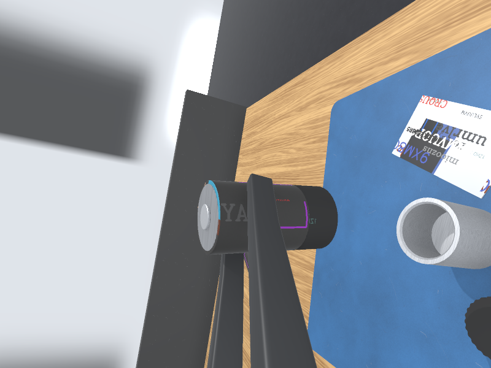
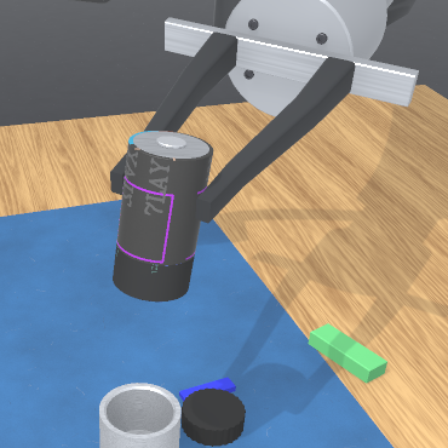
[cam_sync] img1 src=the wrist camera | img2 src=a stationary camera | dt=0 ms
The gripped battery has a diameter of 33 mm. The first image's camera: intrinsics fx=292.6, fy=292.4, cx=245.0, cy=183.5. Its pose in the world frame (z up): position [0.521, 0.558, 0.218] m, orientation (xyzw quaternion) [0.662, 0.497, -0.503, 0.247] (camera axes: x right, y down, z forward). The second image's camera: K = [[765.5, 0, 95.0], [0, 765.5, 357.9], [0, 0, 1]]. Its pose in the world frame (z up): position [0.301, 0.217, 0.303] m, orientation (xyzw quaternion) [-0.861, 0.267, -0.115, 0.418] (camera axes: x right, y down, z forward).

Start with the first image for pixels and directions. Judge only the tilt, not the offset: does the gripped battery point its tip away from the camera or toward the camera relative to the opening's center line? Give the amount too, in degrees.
3° away

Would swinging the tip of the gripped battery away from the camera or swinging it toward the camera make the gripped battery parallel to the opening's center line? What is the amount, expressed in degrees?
3° toward

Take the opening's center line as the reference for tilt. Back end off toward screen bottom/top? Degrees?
Toward screen bottom, 7°

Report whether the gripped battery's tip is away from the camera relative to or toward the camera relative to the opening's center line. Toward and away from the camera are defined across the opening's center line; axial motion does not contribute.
away

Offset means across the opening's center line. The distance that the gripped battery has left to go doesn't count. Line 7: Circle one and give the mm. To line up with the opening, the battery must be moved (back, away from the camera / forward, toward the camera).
Forward, toward the camera, 5 mm
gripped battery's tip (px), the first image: [316, 217]
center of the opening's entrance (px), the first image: [424, 230]
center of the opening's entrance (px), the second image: [139, 409]
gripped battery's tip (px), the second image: [150, 282]
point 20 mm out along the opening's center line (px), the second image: [140, 378]
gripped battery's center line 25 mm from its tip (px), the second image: [158, 229]
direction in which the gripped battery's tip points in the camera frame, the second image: [-0.09, 0.82, 0.56]
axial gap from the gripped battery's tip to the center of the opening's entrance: 77 mm
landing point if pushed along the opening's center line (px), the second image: [147, 415]
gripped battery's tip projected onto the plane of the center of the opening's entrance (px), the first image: [417, 233]
